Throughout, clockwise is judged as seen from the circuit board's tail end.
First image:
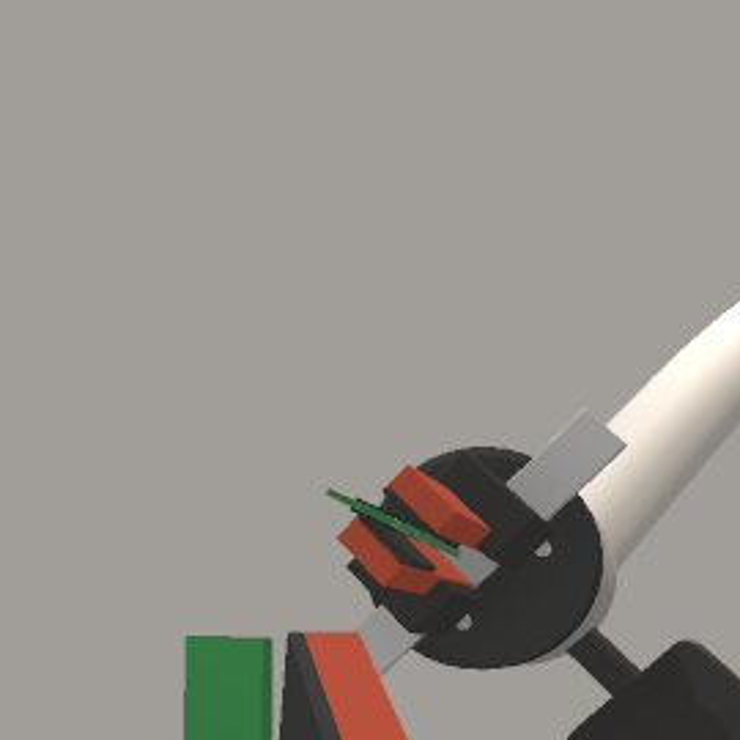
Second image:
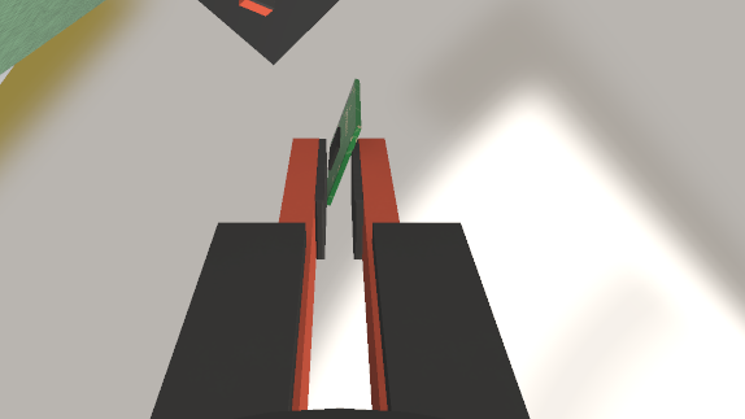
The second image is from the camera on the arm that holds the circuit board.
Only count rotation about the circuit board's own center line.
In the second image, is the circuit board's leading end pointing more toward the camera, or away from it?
Away

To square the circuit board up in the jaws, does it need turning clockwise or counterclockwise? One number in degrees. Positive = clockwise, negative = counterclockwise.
-19

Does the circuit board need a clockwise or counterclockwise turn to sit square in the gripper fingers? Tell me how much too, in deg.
Counterclockwise, 19 degrees
